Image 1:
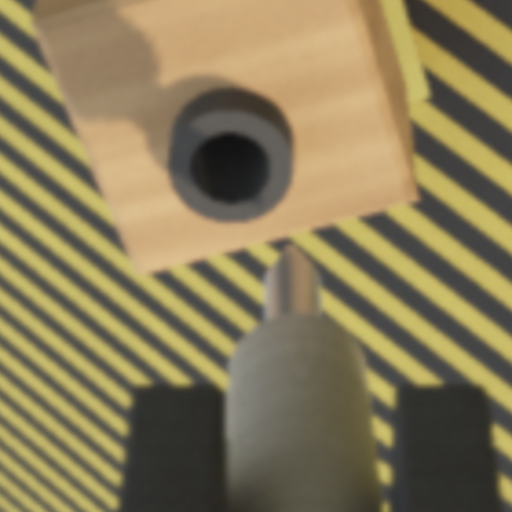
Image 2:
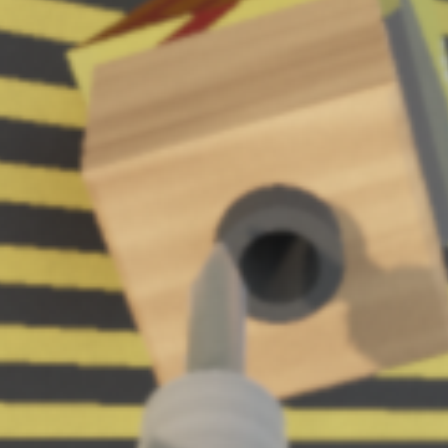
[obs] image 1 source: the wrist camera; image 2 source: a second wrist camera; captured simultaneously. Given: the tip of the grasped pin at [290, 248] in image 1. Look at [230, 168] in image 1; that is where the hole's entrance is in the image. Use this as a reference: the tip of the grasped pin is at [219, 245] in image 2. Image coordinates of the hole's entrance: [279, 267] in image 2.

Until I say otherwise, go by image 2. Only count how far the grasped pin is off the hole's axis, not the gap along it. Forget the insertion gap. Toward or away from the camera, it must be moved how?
Away from the camera
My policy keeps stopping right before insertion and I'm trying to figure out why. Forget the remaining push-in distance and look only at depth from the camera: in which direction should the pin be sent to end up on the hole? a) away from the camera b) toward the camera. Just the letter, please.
a
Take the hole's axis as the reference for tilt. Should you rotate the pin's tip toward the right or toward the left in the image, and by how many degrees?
Toward the left, 2°
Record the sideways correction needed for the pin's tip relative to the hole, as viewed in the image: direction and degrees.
Left, 2°
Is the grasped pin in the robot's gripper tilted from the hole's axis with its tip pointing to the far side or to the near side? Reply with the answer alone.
Near side
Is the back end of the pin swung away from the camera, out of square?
Yes
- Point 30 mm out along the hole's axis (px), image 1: [219, 344]
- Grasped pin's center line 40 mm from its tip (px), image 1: [302, 466]
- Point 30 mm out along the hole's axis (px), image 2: [293, 446]
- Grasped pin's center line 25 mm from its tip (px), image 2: [213, 424]
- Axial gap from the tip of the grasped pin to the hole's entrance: 5.8 mm
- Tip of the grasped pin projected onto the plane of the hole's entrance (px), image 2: [218, 215]
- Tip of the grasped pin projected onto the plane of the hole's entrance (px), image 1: [290, 217]
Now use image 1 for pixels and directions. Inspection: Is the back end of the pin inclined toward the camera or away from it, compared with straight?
The back end is inclined 7° toward the camera.
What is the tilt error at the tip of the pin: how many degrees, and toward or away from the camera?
7° away from the camera
